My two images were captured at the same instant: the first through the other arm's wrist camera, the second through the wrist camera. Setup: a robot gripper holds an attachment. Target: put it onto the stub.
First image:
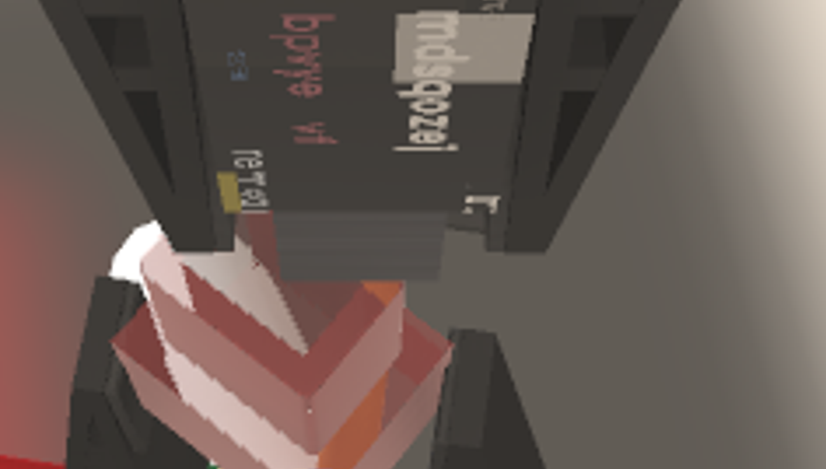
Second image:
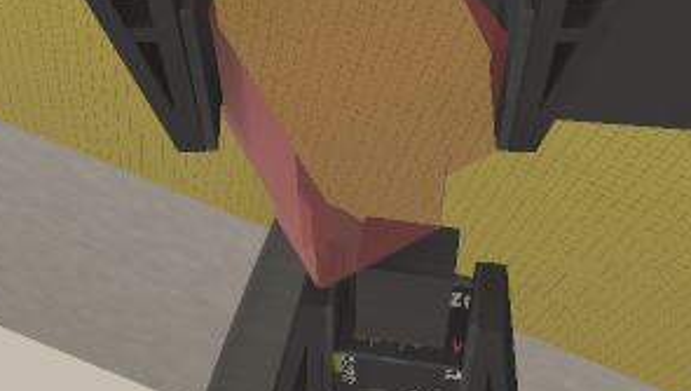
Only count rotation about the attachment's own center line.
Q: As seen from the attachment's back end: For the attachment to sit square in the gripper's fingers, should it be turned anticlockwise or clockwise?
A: clockwise
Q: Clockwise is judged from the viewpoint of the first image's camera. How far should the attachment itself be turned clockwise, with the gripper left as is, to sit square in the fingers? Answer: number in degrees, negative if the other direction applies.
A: -29.8
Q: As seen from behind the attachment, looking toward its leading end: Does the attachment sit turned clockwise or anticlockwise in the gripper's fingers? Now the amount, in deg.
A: anticlockwise, 29.8°
